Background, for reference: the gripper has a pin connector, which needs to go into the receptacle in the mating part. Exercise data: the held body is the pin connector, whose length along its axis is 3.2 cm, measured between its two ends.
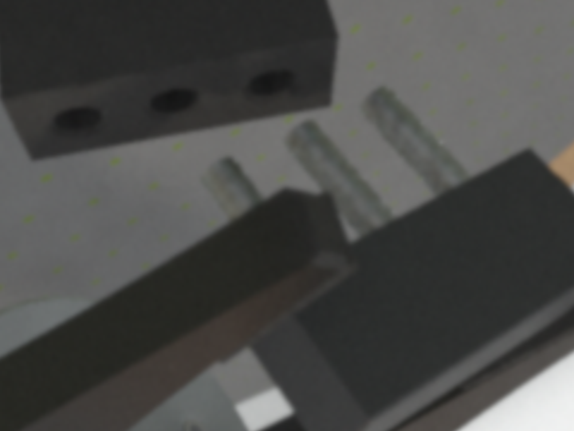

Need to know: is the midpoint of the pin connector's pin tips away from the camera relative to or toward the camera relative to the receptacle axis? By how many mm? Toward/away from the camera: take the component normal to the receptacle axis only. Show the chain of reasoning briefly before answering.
Leading end at (299, 133), receptacle at (174, 105)
Gap along the axis ≈ 5.6 mm
Pushed straight in, it lands at (289, 94)
Its miss has a component of 14.1 px away from the camera
Scale that way ≈ 4.13 px/mm
Offset = 14.1 / 4.13 = 3.4 mm
So: Away, 3.4 mm

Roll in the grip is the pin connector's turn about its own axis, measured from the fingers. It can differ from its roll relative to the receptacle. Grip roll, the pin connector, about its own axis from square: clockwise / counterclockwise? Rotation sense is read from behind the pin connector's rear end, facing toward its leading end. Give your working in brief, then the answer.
Across its leading end, its midline runs from (202, 177) to (386, 93)
Square in the fingers, that would run from (225, 136) to (360, 130)
So it's rolled about 29° counterclockwise
So: Counterclockwise

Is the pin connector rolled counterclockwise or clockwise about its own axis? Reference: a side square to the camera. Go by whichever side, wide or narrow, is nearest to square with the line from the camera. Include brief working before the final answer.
Across its leading end, its midline runs from (202, 177) to (386, 93)
Square to the camera, that would run from (208, 206) to (392, 57)
So it's rolled about 35° clockwise
So: Clockwise

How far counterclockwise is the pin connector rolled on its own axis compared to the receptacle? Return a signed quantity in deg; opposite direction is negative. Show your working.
Across its leading end, its midline runs from (202, 177) to (386, 93)
Matched to the receptacle, that would run from (201, 194) to (393, 74)
So it's rolled about 16° clockwise
So: -16

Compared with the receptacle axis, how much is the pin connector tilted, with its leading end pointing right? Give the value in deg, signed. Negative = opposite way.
-23

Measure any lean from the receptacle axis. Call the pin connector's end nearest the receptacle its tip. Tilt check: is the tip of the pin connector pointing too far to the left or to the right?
left

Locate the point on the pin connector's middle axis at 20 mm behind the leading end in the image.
(410, 264)

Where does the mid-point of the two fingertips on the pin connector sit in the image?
(476, 257)

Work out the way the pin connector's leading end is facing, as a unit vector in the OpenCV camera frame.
[-0.51, -0.70, 0.50]
